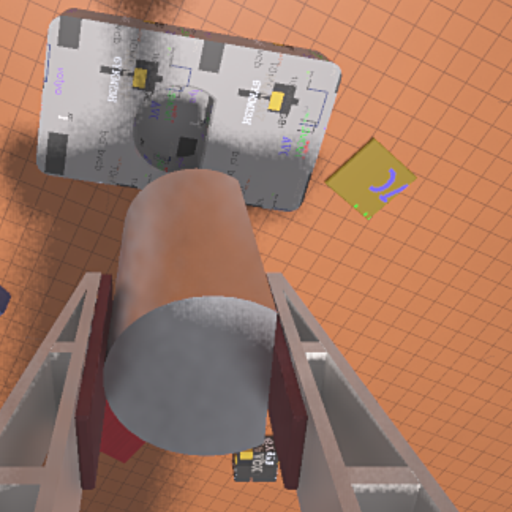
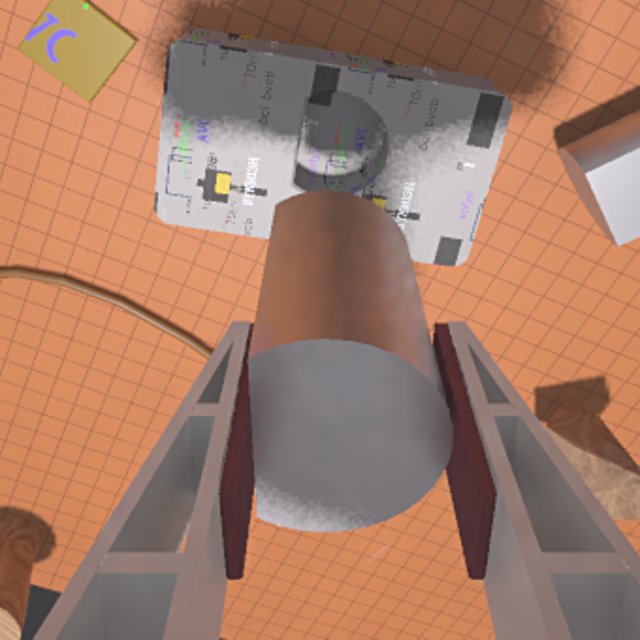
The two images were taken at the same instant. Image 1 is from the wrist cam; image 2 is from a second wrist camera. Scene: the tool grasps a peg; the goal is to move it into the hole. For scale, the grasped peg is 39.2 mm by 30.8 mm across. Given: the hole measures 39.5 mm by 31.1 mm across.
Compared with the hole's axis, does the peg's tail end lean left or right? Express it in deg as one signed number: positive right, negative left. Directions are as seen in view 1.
0
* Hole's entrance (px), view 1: [179, 132]
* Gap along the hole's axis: 72 mm
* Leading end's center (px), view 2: [325, 266]
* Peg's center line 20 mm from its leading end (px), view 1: [199, 281]
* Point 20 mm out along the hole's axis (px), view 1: [181, 152]
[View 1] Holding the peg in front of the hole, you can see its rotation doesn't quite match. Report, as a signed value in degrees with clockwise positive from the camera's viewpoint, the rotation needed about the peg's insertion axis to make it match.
+10 degrees
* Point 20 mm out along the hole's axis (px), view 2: [332, 171]
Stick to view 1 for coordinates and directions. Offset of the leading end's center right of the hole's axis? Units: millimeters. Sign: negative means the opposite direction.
2
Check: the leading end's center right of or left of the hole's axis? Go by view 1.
Right
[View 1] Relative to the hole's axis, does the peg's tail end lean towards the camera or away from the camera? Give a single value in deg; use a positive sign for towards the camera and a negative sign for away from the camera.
0
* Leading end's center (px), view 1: [194, 232]
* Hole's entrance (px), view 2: [332, 147]
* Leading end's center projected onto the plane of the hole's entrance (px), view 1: [185, 131]
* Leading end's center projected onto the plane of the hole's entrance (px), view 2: [326, 148]
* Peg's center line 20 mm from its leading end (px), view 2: [325, 324]
